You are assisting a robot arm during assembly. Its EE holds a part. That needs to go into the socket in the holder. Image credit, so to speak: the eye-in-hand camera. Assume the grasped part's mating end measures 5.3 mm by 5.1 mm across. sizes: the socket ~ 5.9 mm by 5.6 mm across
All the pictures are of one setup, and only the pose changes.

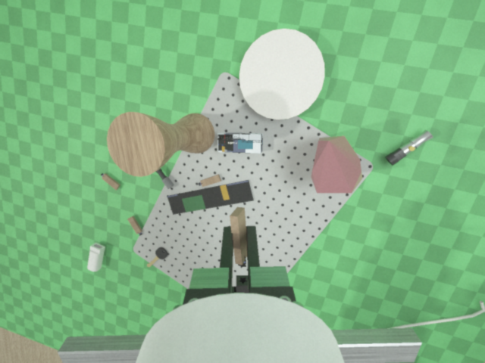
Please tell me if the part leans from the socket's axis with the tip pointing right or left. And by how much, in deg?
right, 3 degrees
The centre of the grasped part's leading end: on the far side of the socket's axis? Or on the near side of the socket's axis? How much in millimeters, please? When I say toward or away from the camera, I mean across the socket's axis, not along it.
far side, 2 mm
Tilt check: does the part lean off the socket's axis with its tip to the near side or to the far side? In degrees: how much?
near side, 6 degrees
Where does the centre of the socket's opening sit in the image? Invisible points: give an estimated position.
(243, 280)
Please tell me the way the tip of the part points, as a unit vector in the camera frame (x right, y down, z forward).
[0.08, 0.94, 0.34]

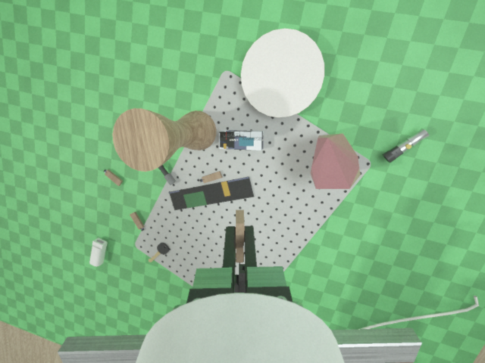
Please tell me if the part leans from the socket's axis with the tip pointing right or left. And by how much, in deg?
left, 1 degree
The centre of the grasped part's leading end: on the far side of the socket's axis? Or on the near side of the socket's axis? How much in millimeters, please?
near side, 2 mm
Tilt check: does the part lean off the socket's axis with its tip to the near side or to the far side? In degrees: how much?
far side, 7 degrees
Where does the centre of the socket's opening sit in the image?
(245, 268)
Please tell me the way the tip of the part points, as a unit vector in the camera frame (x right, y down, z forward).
[-0.01, 0.84, 0.55]

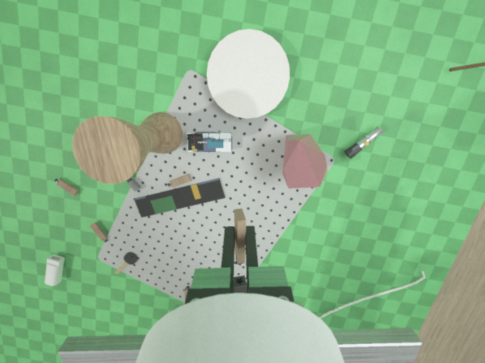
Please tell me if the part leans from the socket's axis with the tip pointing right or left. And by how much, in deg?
0 degrees
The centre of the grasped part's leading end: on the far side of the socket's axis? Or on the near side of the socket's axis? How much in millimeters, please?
0 mm
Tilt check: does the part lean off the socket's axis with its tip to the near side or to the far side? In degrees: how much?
0 degrees
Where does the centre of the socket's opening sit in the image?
(239, 281)
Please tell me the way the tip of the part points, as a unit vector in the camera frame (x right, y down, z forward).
[-0.01, 0.88, 0.47]

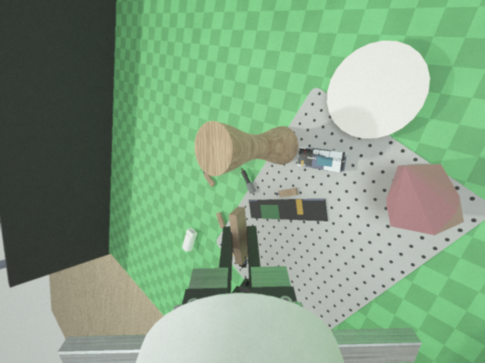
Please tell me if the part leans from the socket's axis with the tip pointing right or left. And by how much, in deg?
right, 3 degrees
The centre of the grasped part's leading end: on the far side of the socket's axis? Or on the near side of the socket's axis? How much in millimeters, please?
near side, 4 mm
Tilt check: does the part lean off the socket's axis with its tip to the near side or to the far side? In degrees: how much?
near side, 5 degrees
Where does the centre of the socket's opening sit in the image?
(247, 283)
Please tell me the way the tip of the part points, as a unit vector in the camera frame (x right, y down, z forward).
[0.10, 0.95, 0.29]

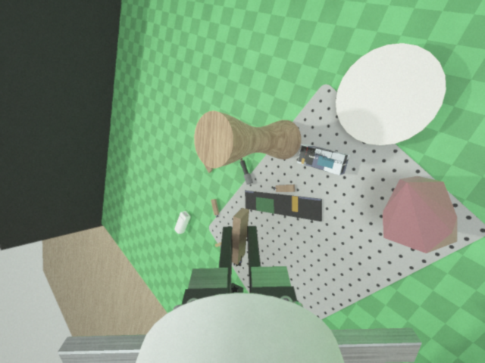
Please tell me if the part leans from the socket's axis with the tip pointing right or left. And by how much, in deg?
left, 1 degree
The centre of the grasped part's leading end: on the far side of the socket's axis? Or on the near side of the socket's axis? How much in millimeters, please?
far side, 2 mm
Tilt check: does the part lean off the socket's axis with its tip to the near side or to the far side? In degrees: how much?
near side, 2 degrees
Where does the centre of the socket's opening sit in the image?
(234, 289)
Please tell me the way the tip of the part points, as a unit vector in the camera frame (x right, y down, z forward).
[-0.06, 0.91, 0.41]

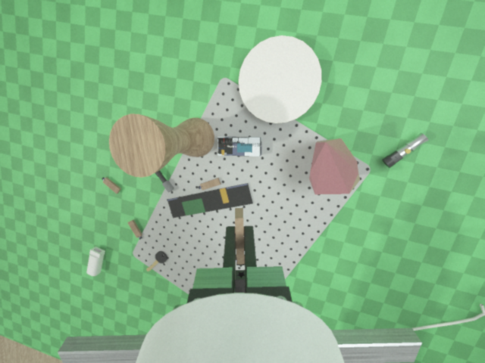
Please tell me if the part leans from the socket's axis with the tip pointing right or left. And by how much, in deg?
0 degrees
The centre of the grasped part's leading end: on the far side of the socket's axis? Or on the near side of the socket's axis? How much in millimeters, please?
0 mm
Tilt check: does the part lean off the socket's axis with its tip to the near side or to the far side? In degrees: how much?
0 degrees
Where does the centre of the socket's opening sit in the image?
(241, 274)
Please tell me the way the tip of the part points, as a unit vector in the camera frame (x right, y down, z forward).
[0.02, 0.91, 0.41]

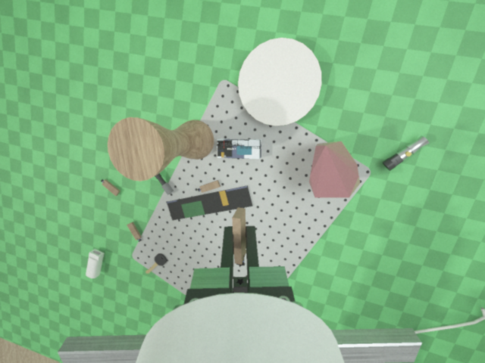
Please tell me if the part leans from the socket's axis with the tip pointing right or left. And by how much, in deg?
0 degrees
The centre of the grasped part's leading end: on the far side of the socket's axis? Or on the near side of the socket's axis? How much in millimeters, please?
far side, 3 mm
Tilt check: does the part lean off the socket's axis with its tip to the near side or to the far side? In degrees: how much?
0 degrees
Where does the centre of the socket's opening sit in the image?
(240, 281)
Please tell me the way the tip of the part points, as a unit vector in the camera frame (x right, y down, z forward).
[0.02, 0.91, 0.41]

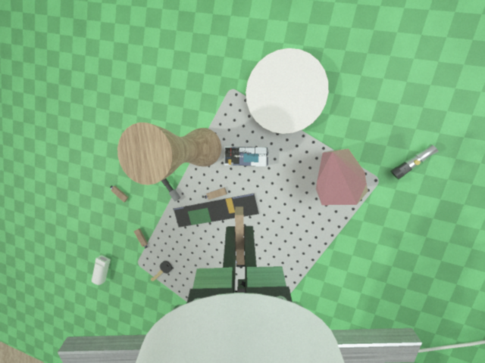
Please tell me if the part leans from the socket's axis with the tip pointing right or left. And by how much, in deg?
0 degrees
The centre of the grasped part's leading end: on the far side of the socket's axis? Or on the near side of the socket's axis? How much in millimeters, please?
far side, 2 mm
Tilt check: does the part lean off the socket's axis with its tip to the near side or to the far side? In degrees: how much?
near side, 3 degrees
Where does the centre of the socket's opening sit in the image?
(244, 283)
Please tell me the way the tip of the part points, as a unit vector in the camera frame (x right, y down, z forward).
[0.02, 0.95, 0.31]
